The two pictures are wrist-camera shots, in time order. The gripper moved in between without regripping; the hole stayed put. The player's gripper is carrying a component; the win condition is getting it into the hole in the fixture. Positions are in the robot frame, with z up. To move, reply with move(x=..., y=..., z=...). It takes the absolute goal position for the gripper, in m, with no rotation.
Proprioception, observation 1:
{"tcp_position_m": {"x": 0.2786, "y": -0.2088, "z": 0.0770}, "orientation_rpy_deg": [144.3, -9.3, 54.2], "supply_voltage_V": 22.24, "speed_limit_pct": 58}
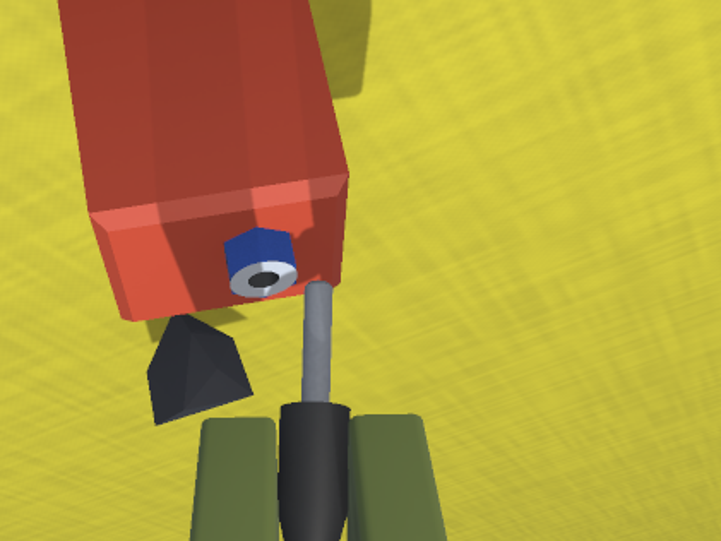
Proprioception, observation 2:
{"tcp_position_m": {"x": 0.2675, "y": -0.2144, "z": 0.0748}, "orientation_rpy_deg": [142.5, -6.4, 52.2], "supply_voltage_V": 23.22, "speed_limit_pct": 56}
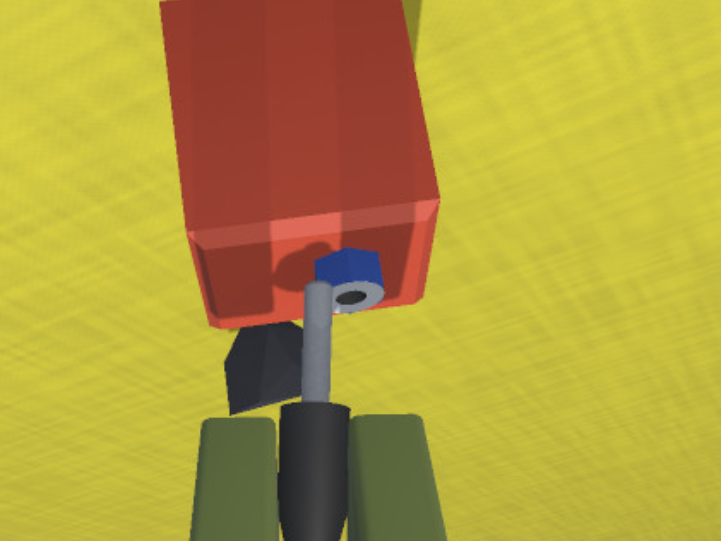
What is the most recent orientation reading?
[142.5, -6.4, 52.2]

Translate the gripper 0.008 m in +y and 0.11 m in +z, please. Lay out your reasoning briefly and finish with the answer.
Now at {"x": 0.2675, "y": -0.2144, "z": 0.0748}
Move by {"x": 0.0000, "y": 0.0080, "z": 0.1100}
x: 0.2675 + 0.0000 = 0.2675
y: -0.2144 + 0.0080 = -0.2064
z: 0.0748 + 0.1100 = 0.1848
Answer: move(x=0.2675, y=-0.2064, z=0.1848)

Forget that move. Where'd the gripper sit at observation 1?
{"x": 0.2786, "y": -0.2088, "z": 0.0770}

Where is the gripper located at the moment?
{"x": 0.2675, "y": -0.2144, "z": 0.0748}
